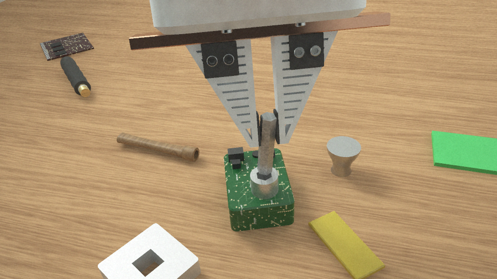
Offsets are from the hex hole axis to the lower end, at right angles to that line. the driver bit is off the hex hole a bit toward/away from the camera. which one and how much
away, 3 mm
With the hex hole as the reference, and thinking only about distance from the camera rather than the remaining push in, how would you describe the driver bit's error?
Further from the camera than the target
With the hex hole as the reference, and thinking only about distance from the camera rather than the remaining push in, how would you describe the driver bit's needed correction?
Closer to the camera
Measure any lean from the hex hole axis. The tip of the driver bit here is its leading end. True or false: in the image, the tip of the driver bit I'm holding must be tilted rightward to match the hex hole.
True
